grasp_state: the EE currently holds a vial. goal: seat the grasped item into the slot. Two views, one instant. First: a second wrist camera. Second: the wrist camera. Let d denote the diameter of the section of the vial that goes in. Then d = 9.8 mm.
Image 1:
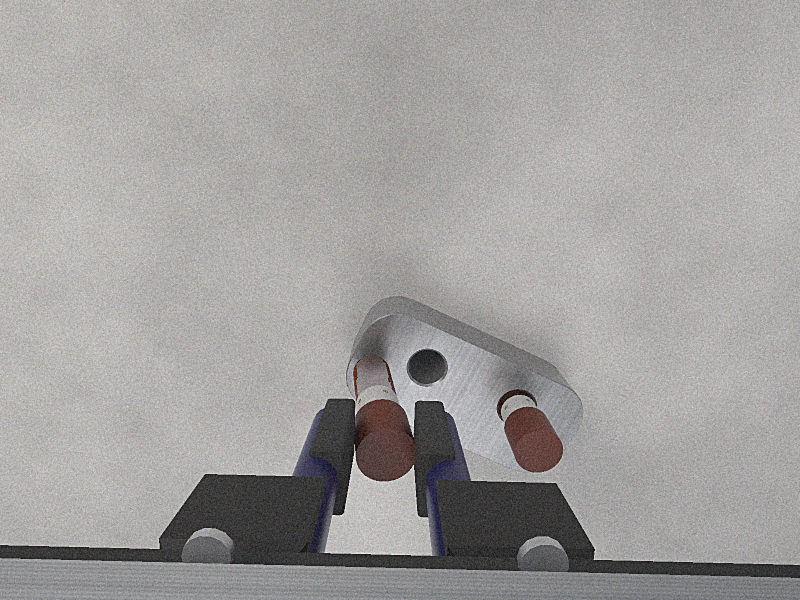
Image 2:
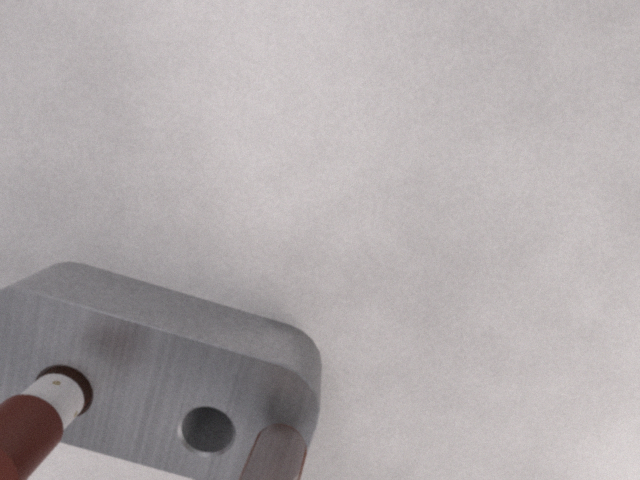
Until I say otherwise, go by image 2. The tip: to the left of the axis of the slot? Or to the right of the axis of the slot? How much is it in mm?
right, 14.4 mm

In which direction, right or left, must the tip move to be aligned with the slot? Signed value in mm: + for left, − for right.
14.4

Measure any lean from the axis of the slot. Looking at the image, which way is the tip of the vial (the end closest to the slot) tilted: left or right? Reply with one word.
right

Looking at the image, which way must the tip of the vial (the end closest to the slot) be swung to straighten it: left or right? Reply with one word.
left

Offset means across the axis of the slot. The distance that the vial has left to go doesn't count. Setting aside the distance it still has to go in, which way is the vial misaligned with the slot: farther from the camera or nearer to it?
Nearer

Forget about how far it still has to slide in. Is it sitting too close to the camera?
Yes

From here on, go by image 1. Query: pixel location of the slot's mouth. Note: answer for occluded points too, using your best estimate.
(427, 367)

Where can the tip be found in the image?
(371, 370)

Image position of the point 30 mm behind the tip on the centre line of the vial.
(382, 432)

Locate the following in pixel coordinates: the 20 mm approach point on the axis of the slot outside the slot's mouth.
(432, 403)

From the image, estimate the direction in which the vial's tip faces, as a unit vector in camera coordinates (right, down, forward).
[-0.13, -0.27, 0.95]

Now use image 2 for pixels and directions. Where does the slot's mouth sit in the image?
(206, 431)

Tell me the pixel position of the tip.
(282, 444)

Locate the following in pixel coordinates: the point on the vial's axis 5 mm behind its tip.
(275, 463)

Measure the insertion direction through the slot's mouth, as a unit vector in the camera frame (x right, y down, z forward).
[0.03, -0.23, 0.97]

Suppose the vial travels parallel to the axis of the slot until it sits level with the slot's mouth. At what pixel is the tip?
(284, 428)

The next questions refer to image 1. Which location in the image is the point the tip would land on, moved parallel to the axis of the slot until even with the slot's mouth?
(372, 364)

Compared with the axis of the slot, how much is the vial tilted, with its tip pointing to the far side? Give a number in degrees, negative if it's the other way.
0
